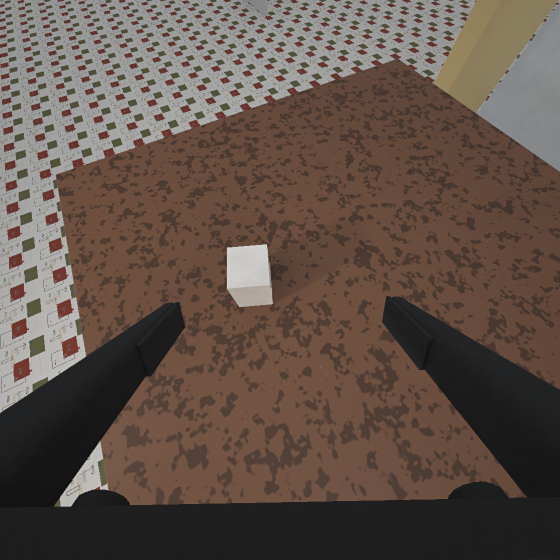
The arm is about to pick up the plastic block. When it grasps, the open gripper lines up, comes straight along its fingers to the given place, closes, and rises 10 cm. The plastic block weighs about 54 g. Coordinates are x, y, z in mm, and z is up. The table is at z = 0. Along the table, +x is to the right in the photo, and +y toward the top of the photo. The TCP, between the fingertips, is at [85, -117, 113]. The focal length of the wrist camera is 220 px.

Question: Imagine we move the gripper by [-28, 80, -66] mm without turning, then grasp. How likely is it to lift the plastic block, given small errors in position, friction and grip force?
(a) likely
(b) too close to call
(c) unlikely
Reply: b

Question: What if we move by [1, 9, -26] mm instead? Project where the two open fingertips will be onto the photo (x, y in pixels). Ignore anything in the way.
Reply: [206, 311] and [361, 306]

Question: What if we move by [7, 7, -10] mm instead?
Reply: [208, 304] and [388, 300]

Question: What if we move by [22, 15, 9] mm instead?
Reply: [230, 273] and [437, 268]

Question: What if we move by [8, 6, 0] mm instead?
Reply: [203, 300] and [399, 295]
